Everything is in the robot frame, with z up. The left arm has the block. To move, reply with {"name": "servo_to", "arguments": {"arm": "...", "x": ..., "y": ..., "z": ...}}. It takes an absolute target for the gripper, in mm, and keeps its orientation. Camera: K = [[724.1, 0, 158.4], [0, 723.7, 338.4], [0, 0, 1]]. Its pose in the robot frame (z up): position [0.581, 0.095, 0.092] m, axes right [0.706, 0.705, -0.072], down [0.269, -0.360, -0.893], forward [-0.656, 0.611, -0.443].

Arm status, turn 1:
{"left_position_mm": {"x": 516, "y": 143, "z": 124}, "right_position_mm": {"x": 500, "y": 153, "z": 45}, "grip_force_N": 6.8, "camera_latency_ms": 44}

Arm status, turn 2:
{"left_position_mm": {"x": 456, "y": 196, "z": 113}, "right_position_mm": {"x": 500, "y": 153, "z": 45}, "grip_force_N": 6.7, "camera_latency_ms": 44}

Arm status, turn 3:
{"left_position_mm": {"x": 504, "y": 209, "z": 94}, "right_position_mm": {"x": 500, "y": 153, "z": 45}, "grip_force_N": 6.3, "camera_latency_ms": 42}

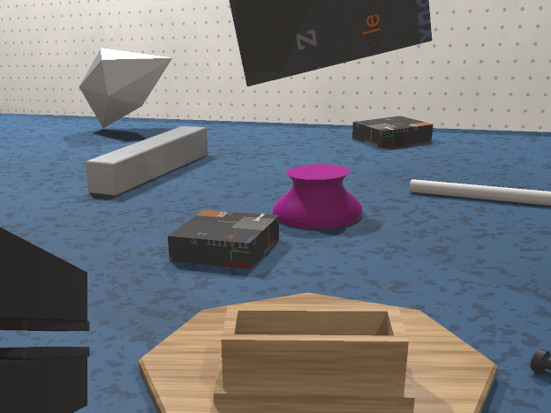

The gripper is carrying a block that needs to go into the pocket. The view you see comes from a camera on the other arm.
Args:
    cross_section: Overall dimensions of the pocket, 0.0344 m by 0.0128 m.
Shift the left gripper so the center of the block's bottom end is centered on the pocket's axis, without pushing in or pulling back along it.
{"name": "servo_to", "arguments": {"arm": "left", "x": 495, "y": 218, "z": 94}}

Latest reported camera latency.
42 ms

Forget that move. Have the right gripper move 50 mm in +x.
{"name": "servo_to", "arguments": {"arm": "right", "x": 550, "y": 153, "z": 45}}
